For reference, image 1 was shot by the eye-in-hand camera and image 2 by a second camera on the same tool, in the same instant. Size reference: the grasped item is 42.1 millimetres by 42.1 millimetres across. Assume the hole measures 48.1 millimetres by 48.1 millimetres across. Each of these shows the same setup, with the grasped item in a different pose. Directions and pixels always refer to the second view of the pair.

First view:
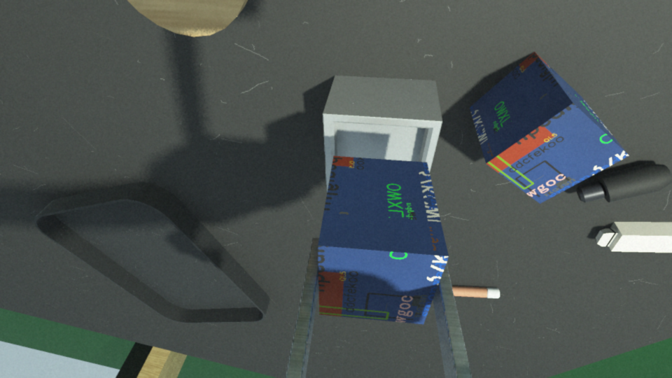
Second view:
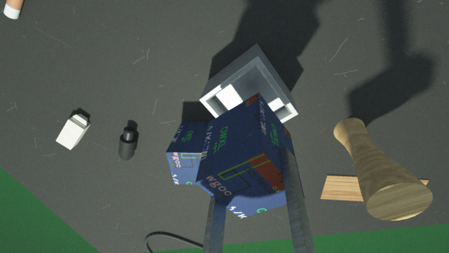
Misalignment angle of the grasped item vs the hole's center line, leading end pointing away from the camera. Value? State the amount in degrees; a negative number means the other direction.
-6
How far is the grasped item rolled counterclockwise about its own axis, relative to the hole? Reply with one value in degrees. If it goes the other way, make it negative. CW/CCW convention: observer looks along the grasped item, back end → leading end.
-1
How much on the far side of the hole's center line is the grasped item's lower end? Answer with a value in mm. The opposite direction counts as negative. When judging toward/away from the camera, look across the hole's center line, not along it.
+2.6
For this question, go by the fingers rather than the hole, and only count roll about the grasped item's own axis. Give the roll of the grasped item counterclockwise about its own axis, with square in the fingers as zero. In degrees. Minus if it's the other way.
0
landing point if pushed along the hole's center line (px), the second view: (250, 109)
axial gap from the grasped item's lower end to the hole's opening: 27.3 mm

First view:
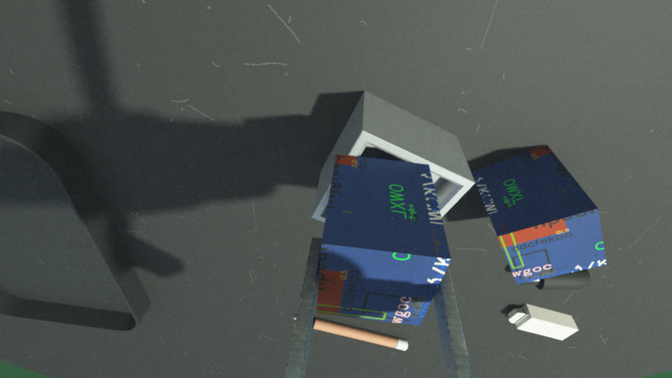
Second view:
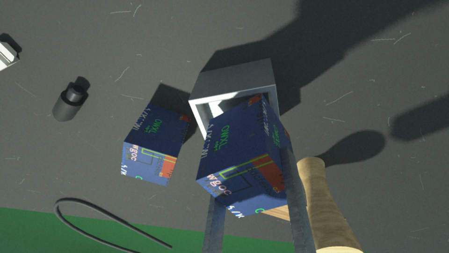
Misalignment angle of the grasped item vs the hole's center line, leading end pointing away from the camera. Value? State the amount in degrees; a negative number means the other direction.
0
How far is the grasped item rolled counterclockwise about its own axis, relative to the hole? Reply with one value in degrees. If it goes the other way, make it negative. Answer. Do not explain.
+20
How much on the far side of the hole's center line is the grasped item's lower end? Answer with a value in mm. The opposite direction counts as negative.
-0.4
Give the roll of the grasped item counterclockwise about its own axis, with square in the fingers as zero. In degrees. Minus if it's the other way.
-3
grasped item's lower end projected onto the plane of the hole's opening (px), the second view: (250, 127)
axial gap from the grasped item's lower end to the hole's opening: 0.2 mm

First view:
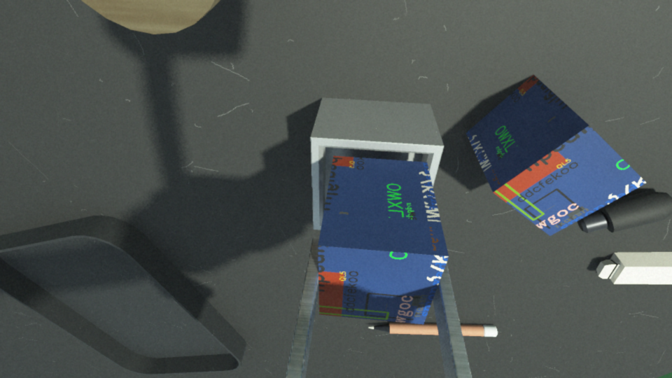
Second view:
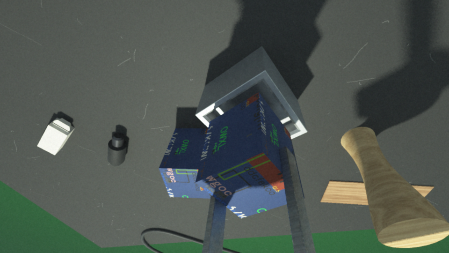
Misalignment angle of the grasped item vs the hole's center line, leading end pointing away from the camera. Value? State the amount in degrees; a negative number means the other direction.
0
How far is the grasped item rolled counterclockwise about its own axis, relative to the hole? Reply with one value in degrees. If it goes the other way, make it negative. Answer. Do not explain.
0
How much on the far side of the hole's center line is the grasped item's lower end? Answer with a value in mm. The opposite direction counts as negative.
+2.1
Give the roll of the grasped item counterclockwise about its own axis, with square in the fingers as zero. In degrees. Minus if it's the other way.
0
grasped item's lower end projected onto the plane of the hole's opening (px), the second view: (249, 125)
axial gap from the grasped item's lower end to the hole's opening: 2.0 mm

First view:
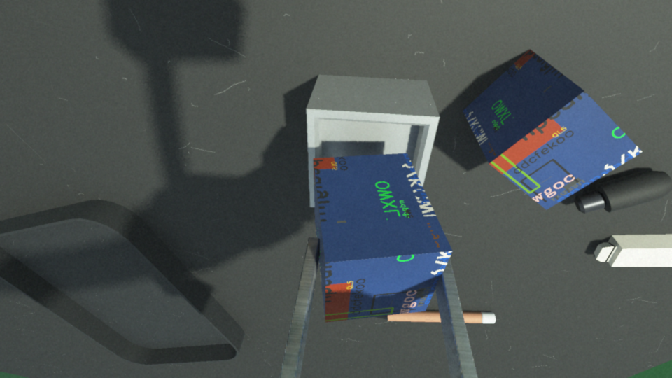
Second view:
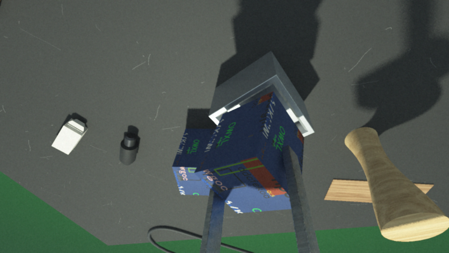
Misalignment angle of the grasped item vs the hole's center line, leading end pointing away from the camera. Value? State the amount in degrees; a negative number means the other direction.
-2
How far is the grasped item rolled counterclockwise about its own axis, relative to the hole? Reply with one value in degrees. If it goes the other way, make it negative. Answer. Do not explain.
0
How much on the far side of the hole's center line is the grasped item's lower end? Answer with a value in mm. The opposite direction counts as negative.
-7.3
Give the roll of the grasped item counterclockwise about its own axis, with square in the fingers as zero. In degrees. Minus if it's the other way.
0
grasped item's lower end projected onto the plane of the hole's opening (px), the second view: (261, 116)
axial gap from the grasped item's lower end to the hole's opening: 10.4 mm
